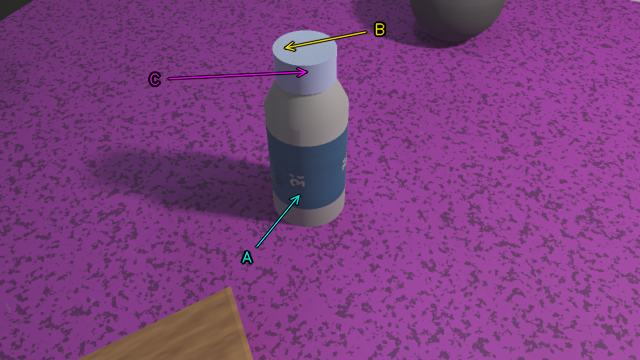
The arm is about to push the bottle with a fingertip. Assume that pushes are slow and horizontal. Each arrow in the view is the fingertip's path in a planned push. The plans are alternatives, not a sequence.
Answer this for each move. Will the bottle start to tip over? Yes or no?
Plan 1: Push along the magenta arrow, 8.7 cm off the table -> Yes
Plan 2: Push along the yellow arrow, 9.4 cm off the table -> Yes
